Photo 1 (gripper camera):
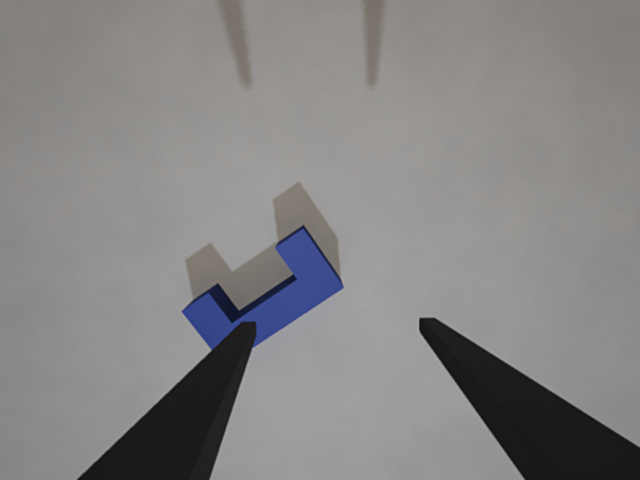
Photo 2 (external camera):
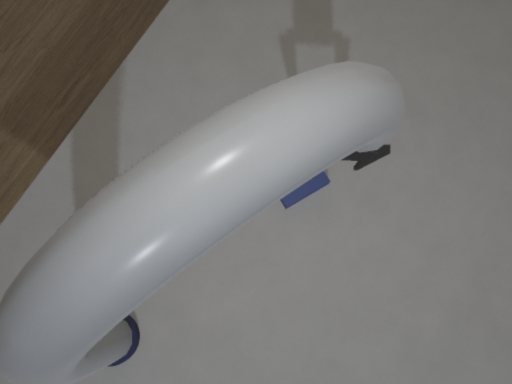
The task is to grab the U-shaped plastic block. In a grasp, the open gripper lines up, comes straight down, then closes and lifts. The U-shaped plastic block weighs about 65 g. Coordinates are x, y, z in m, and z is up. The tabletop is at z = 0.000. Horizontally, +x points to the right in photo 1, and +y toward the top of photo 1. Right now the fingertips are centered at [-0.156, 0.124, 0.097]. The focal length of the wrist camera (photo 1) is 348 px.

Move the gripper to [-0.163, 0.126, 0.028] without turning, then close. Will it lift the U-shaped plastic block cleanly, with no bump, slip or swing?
No

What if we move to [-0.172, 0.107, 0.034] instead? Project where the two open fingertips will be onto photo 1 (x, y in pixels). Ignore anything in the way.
[246, 312] and [360, 310]

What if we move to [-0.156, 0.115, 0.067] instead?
[265, 319] and [400, 316]

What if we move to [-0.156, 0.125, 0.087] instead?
[259, 316] and [412, 313]

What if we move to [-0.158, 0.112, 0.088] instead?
[257, 344] and [409, 340]

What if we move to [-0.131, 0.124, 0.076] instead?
[315, 309] and [457, 306]

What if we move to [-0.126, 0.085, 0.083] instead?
[325, 392] and [467, 388]

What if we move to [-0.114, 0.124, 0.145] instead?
[376, 393] and [610, 386]

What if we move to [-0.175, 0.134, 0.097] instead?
[211, 306] and [377, 303]
